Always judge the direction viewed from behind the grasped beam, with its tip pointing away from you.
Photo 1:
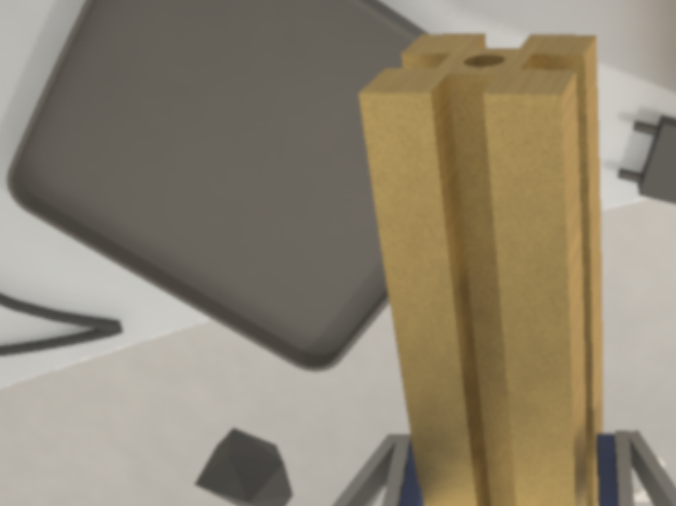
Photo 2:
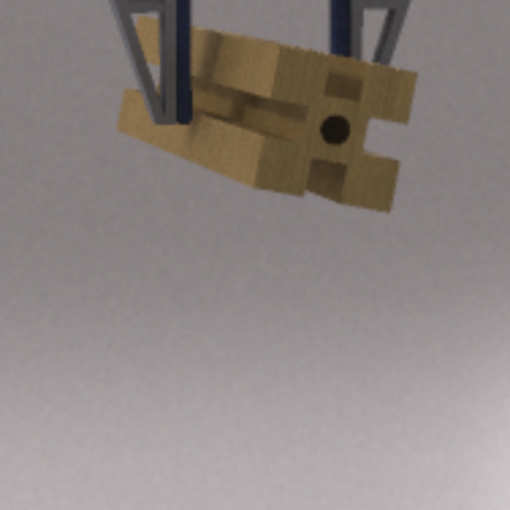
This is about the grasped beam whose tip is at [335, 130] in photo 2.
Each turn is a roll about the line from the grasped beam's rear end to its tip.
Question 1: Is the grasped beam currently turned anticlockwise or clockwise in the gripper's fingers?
Anticlockwise
